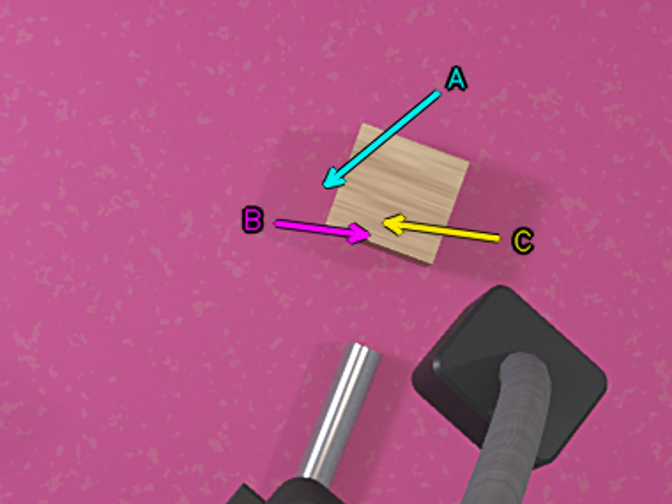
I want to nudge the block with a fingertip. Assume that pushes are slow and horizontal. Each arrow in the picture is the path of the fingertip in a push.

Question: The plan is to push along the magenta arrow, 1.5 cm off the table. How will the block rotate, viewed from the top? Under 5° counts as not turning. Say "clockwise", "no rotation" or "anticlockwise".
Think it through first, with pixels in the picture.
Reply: The push goes from [277, 223] to [365, 235].
In the picture, it goes mostly right.
The center of mass is at [395, 197].
The push's line passes below the center of mass.
Pushing right, below the center of mass, turns it counterclockwise.
Answer: anticlockwise
